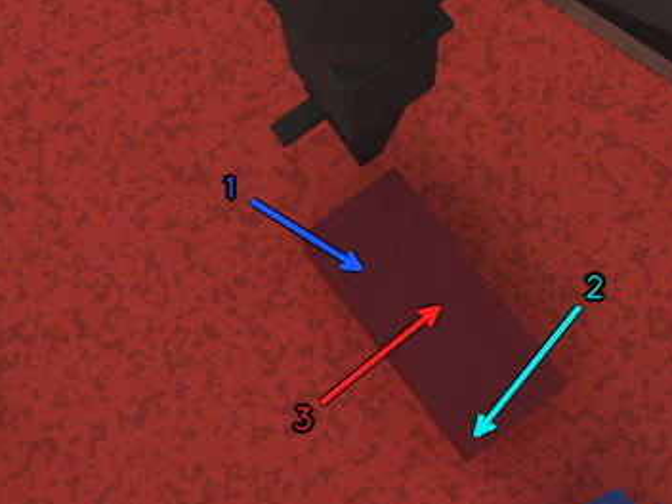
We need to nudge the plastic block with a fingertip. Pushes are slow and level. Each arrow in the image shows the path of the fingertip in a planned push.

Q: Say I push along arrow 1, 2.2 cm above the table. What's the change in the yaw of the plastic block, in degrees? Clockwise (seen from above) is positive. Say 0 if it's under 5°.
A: 0

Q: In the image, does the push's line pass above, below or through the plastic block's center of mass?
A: Through it

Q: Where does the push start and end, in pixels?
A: From (253, 202) to (359, 268)
